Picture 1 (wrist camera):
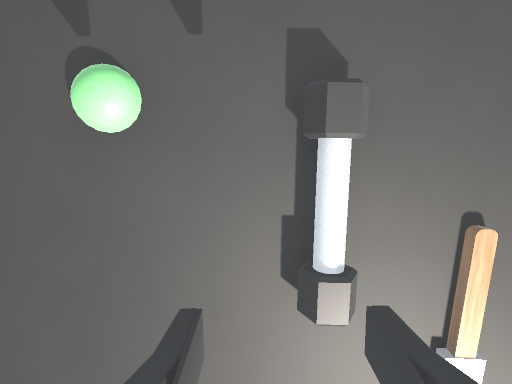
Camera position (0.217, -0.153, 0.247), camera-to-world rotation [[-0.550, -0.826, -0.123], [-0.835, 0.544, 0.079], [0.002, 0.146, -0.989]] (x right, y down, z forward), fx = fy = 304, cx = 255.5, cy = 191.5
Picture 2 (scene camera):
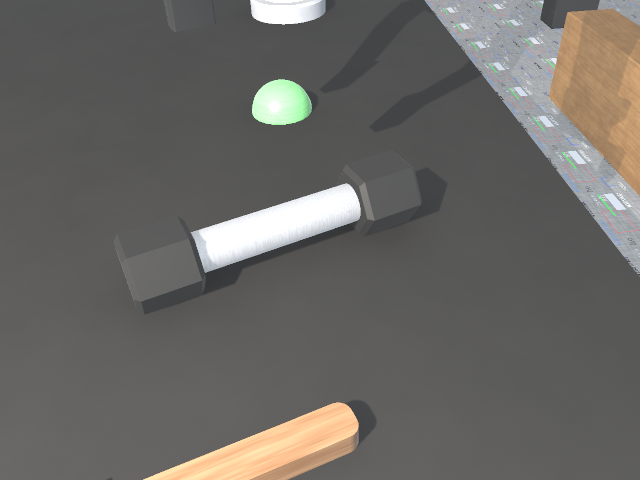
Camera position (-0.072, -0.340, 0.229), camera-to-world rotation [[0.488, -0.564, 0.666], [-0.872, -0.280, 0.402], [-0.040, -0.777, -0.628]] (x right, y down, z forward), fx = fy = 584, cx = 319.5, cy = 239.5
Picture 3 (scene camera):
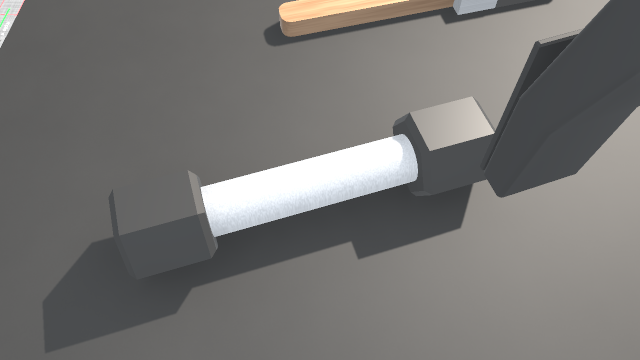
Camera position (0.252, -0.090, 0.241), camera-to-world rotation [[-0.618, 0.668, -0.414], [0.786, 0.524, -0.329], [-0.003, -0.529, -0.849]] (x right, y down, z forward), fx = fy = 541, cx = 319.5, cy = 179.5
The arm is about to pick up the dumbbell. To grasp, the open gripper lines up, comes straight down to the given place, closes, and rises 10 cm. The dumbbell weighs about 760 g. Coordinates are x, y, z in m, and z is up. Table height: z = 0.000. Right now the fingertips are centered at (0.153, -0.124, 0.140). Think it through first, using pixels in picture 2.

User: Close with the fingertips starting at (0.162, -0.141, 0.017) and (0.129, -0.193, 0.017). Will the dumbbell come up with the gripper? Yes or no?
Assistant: Open fingertips: (238, 203) and (280, 258)
Their height above the table: 0.017 m
Way in: clear.
The fingers overlap it by 0.015 m from their tips.
Width at the pads: 0.024 m
Once gripped, the pads press on it head-on.
Weight: about 760 g
Center of mass: (276, 226), 0.009 m horizontally from the middle of where it's gripped
The pads can hold that.
Answer: Yes
